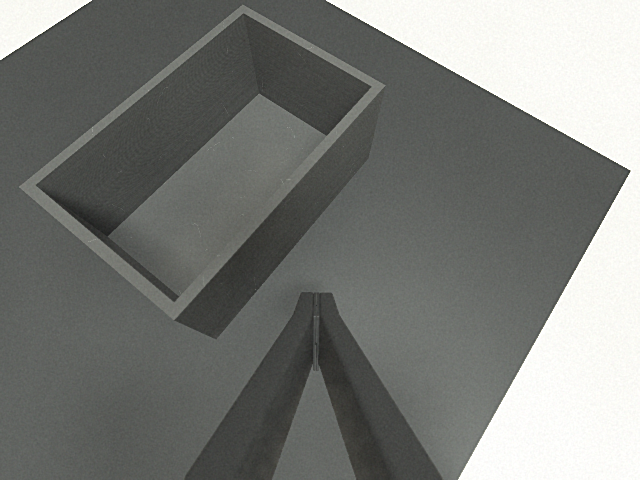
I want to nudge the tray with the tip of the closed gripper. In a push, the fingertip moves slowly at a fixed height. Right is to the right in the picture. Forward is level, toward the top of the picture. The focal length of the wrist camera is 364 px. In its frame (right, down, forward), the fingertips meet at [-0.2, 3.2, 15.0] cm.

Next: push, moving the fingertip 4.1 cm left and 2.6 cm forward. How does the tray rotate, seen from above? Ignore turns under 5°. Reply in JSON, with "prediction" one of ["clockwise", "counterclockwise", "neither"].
{"prediction": "clockwise"}
